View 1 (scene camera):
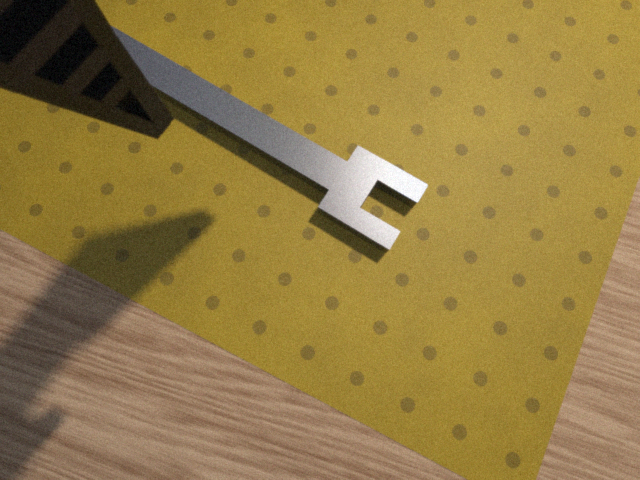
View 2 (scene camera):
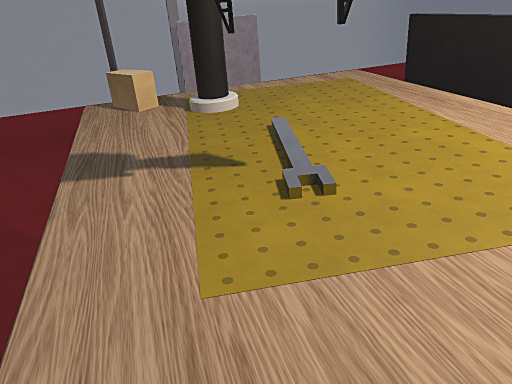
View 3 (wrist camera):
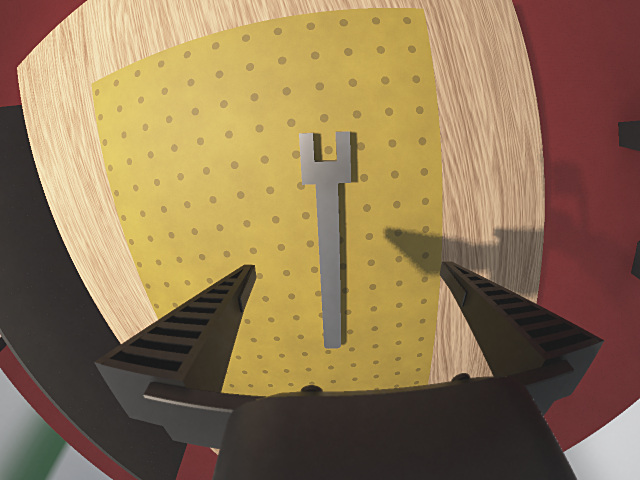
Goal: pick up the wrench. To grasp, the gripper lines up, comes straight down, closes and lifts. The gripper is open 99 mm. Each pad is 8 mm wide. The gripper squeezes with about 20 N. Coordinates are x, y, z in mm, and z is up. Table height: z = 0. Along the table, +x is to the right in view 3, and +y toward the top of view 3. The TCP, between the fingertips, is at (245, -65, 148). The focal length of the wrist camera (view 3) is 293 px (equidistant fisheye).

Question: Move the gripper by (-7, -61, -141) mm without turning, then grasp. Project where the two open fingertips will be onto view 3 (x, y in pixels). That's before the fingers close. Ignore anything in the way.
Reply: (281, 258) and (376, 257)

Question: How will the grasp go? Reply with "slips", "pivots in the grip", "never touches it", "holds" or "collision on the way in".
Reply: holds

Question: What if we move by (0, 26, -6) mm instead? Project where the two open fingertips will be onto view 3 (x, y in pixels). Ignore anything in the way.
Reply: (254, 221) and (443, 219)

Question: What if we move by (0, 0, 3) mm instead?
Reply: (254, 274) and (442, 271)

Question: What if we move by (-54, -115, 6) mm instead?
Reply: (205, 402) and (335, 410)

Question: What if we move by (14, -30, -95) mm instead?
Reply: (297, 249) and (410, 247)
